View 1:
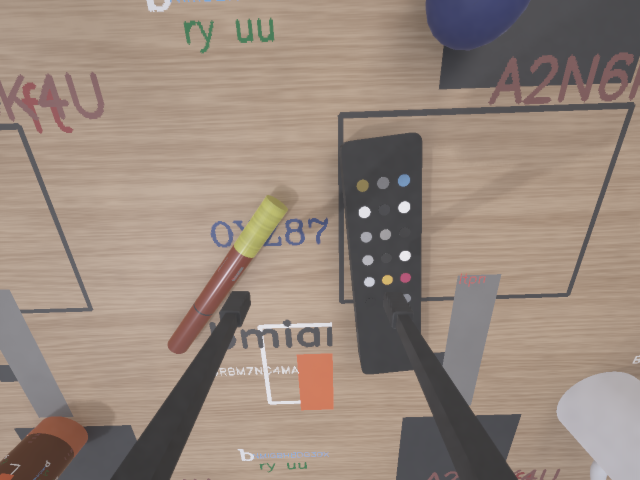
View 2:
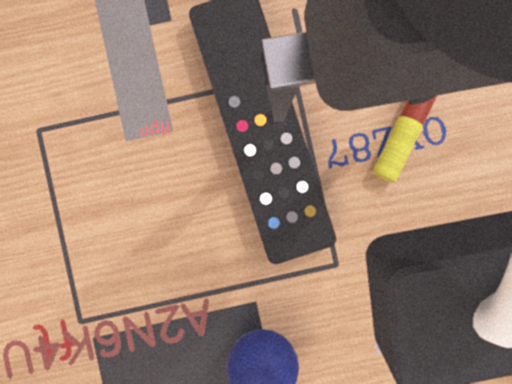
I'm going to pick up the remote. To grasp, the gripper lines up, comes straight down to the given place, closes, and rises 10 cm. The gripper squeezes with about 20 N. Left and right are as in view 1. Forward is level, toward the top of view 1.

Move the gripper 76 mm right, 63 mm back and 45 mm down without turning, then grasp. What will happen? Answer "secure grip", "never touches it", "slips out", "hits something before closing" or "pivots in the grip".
hits something before closing

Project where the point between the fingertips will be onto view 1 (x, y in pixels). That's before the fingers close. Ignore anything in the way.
(415, 336)
